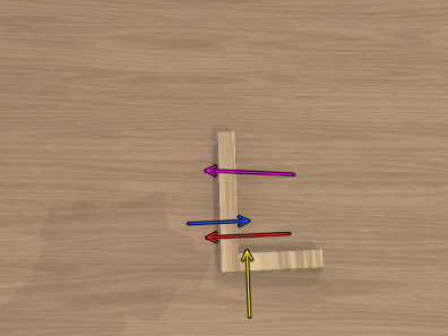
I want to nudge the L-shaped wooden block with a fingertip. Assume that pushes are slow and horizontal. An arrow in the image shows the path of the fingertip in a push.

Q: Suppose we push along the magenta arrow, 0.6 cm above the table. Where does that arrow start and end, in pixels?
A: From (293, 174) to (206, 170)

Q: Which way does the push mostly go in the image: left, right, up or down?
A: left

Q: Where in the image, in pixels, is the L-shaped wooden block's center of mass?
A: (246, 223)

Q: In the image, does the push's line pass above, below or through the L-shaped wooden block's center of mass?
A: Above it

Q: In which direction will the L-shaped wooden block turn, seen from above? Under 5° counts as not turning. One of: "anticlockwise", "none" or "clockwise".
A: anticlockwise
